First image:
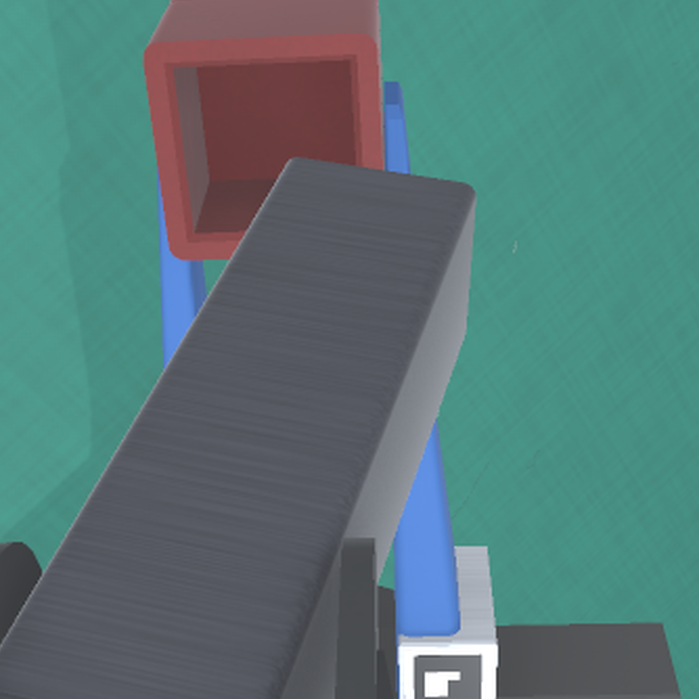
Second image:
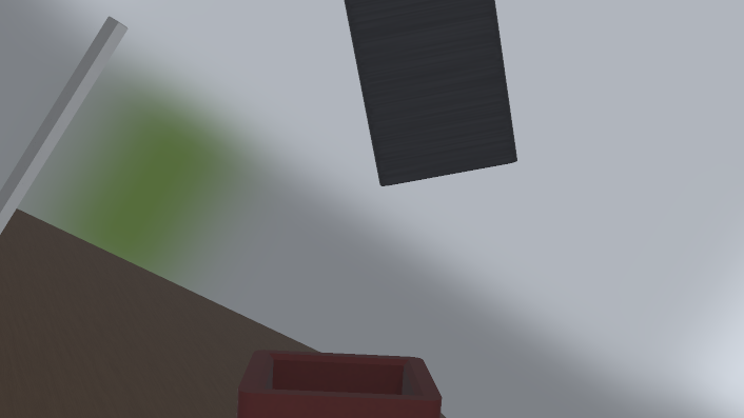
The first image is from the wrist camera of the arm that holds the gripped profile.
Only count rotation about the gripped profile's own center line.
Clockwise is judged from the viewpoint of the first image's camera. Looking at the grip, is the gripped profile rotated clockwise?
yes

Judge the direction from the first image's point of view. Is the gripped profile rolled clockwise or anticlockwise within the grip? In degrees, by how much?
2° clockwise
